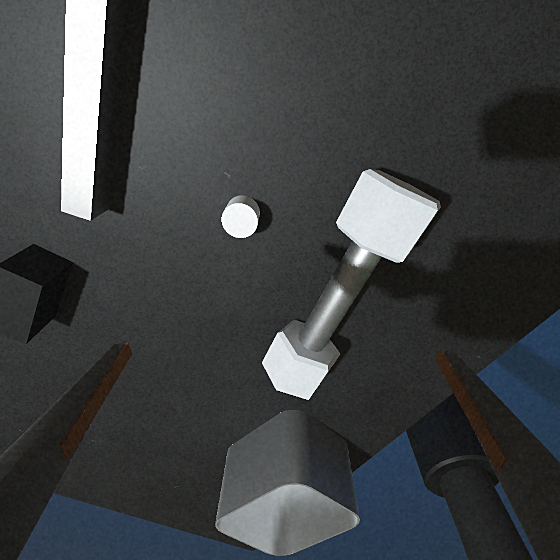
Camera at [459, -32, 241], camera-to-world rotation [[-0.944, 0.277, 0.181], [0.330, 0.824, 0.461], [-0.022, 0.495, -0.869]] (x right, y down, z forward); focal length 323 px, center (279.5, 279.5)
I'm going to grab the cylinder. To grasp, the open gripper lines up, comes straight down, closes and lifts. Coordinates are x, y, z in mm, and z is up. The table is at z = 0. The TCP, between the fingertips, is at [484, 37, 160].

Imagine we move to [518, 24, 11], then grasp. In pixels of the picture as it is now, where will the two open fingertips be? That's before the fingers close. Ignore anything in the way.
[167, 208] and [304, 211]

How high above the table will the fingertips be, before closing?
11 mm

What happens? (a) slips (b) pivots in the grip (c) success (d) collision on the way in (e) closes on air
c

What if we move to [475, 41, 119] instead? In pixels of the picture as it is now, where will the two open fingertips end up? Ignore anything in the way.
[191, 286] and [421, 291]

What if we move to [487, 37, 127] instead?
[157, 296] and [396, 301]

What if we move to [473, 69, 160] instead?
[203, 403] and [477, 410]

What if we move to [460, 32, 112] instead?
[217, 253] and [448, 257]

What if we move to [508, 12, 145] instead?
[50, 283] and [339, 289]

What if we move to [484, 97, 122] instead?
[224, 382] and [420, 386]
